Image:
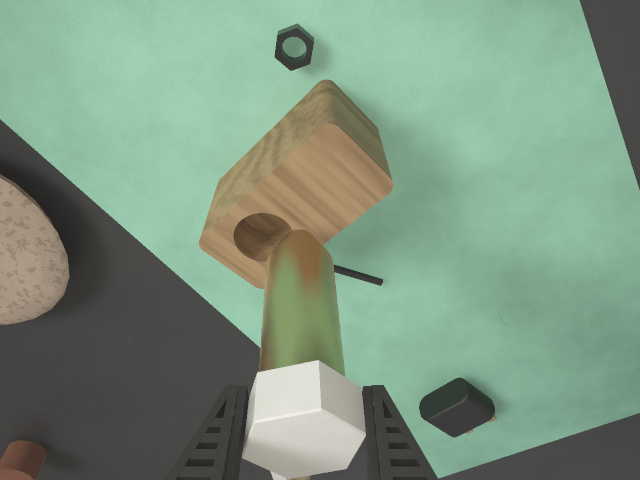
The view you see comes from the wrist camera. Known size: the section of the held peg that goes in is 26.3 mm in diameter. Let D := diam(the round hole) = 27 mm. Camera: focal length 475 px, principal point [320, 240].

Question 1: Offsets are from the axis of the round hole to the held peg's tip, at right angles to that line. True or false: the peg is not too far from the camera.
True
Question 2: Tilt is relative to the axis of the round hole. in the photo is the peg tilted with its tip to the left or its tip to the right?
left
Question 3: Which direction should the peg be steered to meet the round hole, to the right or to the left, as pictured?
It should be steered to the left.
